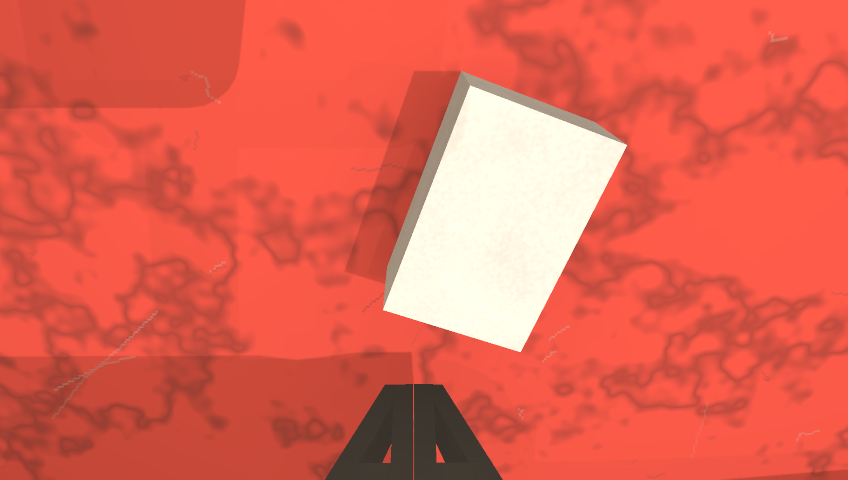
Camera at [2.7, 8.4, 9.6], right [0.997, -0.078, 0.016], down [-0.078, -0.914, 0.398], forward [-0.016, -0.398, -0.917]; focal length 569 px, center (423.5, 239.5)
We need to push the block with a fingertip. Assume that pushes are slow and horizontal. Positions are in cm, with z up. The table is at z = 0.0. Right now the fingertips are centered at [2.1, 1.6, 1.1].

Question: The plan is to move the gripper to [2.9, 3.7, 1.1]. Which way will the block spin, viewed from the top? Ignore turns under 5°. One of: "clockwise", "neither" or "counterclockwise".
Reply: neither

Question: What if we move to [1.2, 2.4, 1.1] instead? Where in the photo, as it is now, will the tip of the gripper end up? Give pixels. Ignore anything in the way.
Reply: [358, 365]
